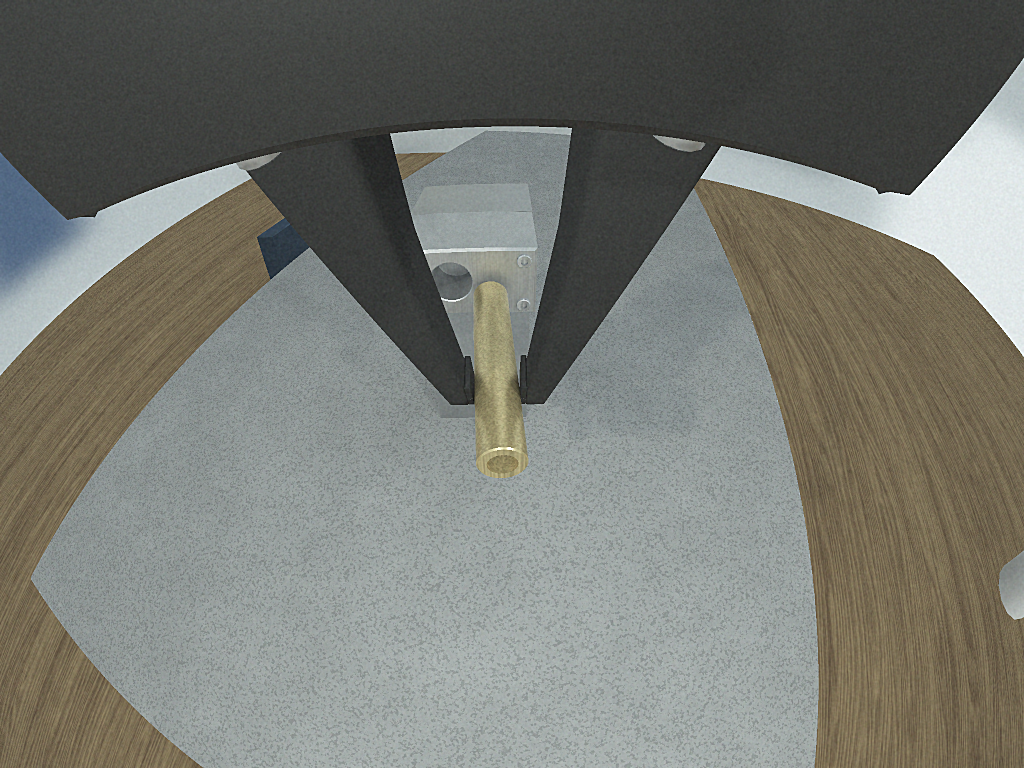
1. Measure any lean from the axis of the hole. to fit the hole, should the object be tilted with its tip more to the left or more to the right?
right
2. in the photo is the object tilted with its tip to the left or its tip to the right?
left
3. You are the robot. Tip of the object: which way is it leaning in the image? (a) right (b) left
b
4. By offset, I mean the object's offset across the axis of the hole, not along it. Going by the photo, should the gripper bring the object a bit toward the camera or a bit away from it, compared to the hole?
A bit toward the camera, 1.7 mm.
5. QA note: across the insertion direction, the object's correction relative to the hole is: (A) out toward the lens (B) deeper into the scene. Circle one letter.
A
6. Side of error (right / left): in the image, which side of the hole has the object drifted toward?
Right
